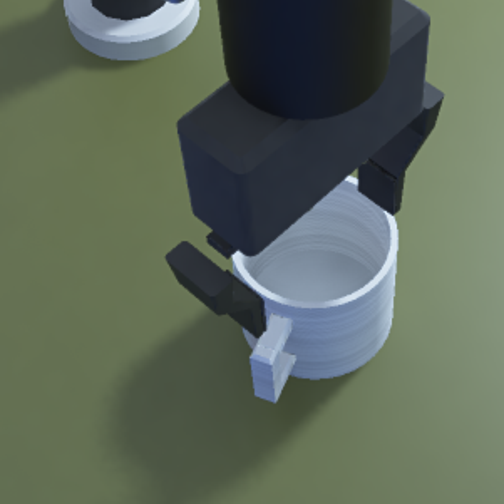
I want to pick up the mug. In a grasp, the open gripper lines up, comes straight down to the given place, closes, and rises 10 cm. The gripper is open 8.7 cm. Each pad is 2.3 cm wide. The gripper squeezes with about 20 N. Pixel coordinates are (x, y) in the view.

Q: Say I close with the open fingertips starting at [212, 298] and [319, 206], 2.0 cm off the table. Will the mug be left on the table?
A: Yes
